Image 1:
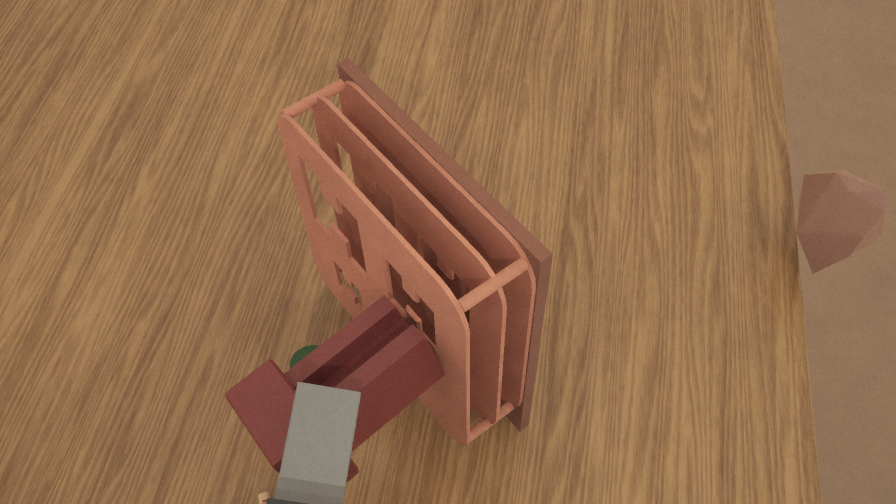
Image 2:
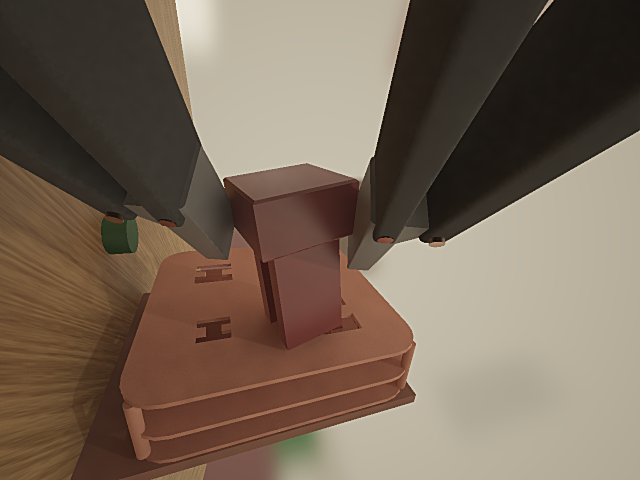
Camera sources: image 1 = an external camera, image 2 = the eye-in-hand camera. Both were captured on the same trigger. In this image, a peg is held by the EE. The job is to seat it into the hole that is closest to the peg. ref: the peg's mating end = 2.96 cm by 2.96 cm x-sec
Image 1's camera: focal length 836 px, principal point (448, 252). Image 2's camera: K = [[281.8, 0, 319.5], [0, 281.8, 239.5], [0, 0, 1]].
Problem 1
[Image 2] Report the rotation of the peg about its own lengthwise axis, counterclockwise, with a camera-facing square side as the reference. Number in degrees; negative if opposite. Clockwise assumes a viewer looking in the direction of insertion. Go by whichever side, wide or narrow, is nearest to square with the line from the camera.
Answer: +22.4

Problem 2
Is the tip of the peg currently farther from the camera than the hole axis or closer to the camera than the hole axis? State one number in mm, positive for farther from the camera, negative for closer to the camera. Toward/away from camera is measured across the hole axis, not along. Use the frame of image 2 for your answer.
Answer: -10

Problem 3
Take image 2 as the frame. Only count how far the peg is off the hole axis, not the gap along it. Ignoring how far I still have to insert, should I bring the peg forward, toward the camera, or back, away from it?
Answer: I should bring it back.

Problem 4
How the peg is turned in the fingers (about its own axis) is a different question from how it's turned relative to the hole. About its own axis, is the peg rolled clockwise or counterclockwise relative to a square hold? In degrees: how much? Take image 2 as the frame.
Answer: counterclockwise, 31.0°

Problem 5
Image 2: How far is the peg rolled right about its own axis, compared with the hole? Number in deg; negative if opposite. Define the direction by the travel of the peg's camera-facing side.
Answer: +11.2

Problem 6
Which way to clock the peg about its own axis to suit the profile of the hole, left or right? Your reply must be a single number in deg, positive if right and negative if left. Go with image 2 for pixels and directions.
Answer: -11.2

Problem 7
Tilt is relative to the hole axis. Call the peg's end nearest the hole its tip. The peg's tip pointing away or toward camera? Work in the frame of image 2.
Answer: away

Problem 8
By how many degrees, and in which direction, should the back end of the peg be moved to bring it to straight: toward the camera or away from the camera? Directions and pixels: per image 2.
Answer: 4.1°, away from the camera

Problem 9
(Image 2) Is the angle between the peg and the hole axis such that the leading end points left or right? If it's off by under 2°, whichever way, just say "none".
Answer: right

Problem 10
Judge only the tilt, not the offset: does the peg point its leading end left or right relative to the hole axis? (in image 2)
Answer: right
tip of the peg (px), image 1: (415, 334)
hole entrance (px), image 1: (409, 305)
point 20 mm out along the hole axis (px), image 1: (369, 332)
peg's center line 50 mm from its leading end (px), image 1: (318, 413)
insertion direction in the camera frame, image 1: [0.79, -0.51, 0.34]
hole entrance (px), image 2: (321, 312)
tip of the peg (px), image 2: (302, 319)
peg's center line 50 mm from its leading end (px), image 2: (292, 231)
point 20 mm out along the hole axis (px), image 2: (324, 281)
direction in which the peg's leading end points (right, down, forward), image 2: [0.06, 0.89, 0.45]
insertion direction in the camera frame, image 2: [-0.08, 0.92, 0.39]
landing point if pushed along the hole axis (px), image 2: (301, 323)
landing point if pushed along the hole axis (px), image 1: (420, 331)

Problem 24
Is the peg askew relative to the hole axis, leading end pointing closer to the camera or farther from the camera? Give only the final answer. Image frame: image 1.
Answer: closer

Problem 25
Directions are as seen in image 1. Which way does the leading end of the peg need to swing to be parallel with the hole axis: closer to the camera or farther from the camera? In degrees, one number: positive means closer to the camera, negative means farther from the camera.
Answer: -7.3
